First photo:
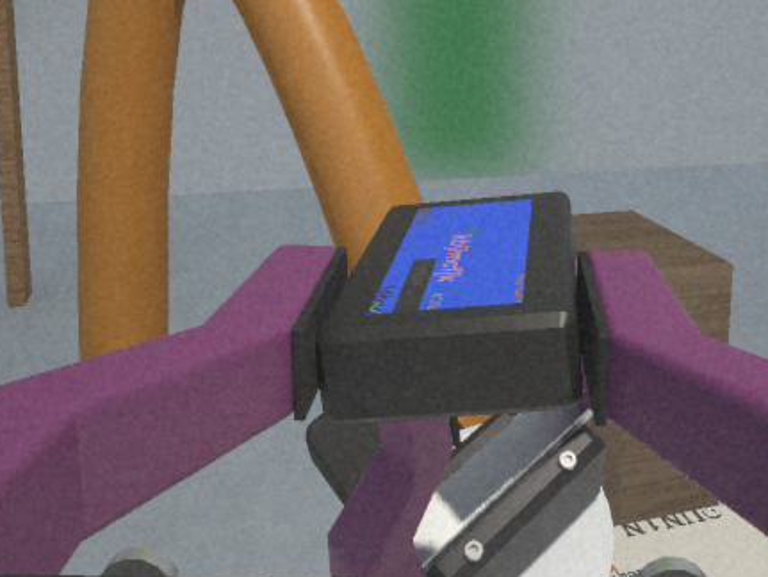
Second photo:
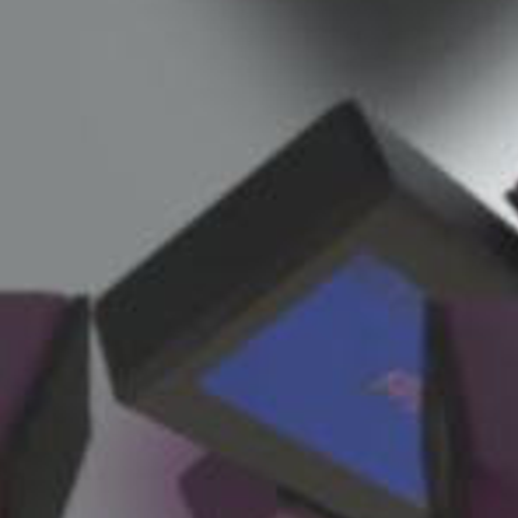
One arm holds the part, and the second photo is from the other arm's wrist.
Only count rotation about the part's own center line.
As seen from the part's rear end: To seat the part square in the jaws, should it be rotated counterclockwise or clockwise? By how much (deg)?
7° clockwise
